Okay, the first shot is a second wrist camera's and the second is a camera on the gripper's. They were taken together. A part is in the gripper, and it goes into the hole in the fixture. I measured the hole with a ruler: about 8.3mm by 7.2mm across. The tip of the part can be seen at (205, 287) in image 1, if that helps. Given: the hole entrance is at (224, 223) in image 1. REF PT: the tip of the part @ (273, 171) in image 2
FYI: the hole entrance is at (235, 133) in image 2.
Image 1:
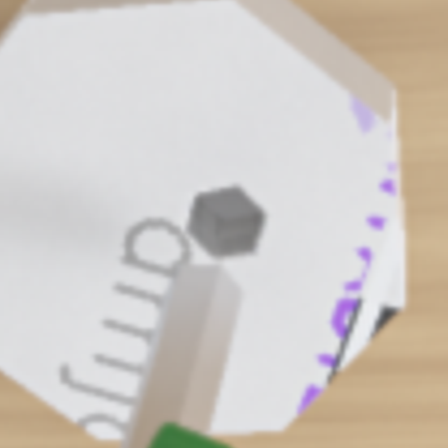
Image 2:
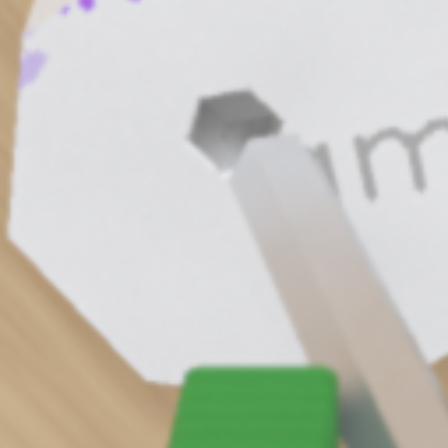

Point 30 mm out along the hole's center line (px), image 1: (191, 374)
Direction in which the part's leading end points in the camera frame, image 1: [0.18, -0.74, 0.64]
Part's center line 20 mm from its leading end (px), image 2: (335, 296)
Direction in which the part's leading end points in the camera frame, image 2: [-0.27, -0.57, 0.78]
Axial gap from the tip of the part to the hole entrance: 7.4 mm
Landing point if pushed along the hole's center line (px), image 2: (275, 127)
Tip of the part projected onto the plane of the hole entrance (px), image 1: (213, 253)

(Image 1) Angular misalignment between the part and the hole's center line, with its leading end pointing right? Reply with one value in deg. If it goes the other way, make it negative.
2

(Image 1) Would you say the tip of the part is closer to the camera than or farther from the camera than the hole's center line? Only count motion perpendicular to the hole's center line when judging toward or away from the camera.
Farther

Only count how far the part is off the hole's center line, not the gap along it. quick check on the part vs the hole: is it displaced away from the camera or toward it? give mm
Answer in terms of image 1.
away from the camera, 3.4 mm

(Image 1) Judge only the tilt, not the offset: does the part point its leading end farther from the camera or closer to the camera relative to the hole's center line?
Closer

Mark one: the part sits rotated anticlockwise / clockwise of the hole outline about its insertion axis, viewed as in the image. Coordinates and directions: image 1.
clockwise

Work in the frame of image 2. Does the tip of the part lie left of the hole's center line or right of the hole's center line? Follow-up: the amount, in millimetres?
3.4 mm right

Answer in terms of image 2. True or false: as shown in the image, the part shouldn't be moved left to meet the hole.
False
